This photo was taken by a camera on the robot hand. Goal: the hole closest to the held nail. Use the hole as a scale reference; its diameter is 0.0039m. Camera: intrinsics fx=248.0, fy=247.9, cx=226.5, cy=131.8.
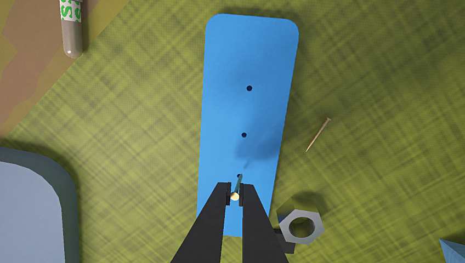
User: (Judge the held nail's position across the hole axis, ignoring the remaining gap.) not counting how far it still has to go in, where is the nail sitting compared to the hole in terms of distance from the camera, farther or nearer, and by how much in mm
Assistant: nearer, 4 mm
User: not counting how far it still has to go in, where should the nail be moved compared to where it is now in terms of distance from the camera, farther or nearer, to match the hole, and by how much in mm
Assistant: farther, 4 mm
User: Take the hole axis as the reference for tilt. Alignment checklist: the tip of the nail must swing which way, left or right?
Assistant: left
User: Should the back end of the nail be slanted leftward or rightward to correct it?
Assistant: It should be slanted rightward.
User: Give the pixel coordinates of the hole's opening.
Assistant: [239, 176]
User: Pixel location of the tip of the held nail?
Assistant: [241, 173]
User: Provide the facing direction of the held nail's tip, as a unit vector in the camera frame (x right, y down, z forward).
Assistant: [0.20, -0.32, 0.93]
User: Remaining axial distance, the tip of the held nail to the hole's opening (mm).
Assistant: 4 mm
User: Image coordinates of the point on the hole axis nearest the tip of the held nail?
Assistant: [239, 178]
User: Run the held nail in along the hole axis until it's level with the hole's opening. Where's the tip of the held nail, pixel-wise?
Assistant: [241, 171]
